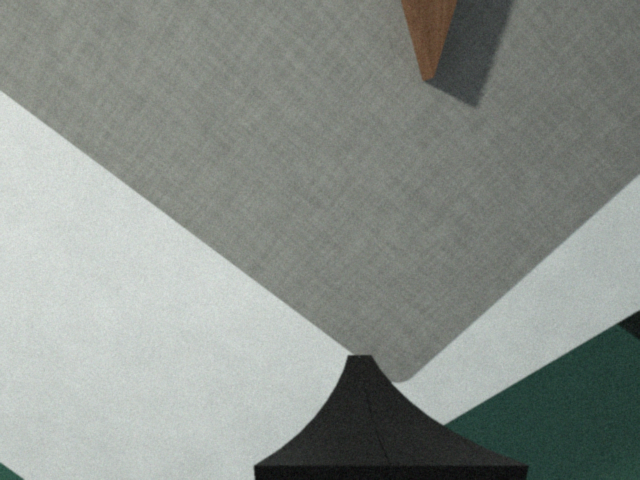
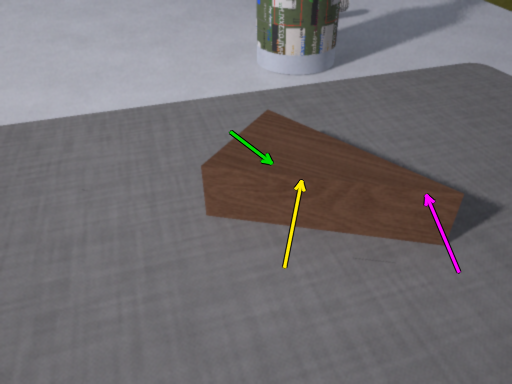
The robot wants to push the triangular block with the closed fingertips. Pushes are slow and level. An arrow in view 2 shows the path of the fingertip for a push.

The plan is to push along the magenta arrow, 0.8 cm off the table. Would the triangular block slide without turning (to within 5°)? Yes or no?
No
